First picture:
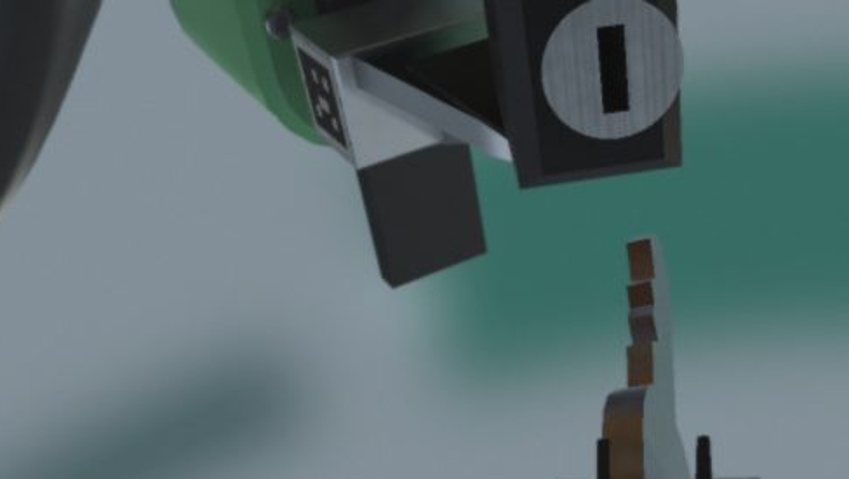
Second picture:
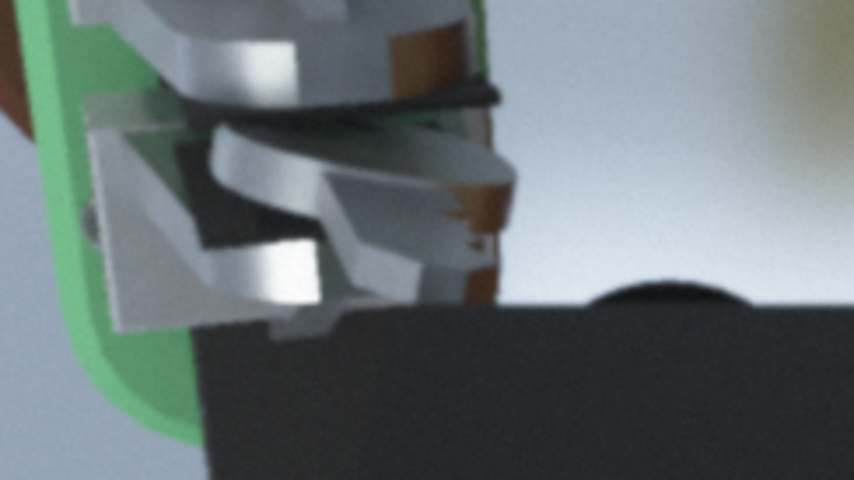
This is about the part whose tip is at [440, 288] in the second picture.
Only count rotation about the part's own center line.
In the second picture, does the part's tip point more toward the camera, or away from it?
Toward
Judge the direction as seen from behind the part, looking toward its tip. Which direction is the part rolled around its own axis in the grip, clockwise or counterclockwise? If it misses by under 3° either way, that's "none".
Counterclockwise
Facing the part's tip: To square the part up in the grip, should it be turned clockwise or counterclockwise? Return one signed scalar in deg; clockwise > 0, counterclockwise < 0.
-14
